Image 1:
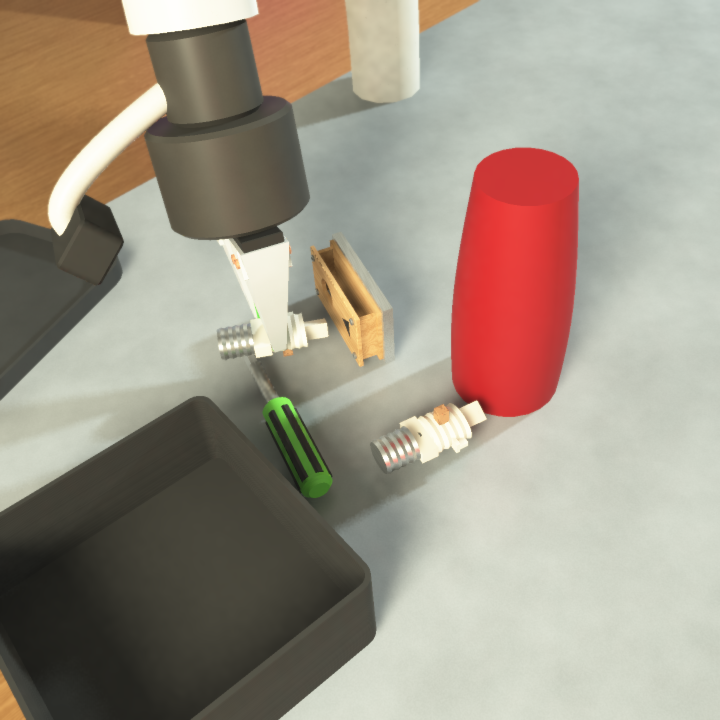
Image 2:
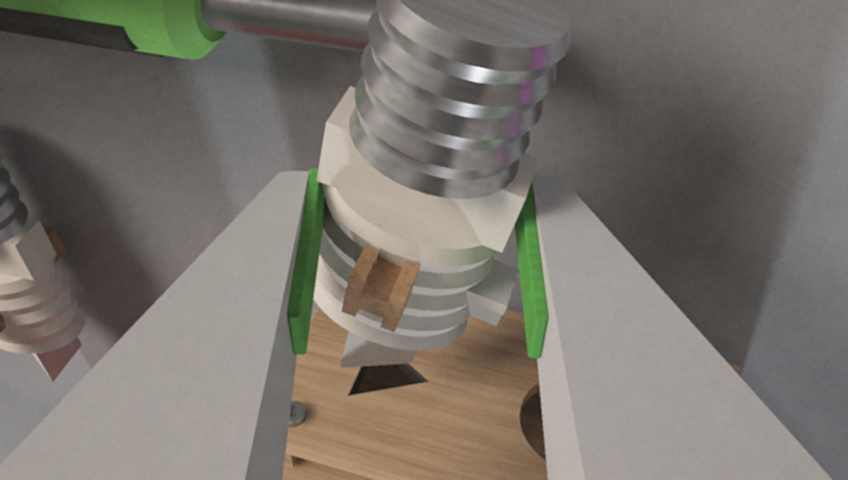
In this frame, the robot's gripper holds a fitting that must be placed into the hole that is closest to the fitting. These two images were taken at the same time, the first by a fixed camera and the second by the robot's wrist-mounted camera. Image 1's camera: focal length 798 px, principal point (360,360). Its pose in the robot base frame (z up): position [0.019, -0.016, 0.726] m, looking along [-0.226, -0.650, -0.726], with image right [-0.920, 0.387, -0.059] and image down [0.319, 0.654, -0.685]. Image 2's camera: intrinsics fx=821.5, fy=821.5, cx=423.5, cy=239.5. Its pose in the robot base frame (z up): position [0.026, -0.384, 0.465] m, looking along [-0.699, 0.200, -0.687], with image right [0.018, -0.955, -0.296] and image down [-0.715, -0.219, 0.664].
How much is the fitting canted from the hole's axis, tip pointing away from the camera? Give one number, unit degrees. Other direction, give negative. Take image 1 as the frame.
-8

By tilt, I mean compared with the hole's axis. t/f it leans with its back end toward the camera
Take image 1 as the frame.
false
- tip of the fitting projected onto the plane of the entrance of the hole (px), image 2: (374,394)
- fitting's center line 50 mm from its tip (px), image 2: (444,110)
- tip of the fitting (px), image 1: (326,325)
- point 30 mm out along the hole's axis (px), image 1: (301,341)
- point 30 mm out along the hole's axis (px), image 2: (381,249)

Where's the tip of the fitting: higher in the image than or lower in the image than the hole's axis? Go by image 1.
higher

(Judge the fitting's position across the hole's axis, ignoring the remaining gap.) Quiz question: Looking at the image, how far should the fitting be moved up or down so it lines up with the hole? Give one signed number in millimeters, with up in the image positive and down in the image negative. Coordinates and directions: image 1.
-4 mm

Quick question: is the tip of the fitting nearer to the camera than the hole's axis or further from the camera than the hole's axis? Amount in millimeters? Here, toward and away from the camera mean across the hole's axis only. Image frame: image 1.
nearer, 4 mm

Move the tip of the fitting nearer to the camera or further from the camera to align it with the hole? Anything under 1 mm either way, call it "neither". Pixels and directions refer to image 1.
further

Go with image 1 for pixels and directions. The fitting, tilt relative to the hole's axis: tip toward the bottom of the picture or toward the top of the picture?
down
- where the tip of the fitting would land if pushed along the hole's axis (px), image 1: (346,319)
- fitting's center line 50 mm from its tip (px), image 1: (245,340)
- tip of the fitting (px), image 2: (372,348)
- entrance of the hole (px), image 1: (347,326)
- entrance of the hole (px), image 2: (384,369)

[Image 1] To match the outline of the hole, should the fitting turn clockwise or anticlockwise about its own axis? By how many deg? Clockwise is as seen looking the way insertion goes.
0°
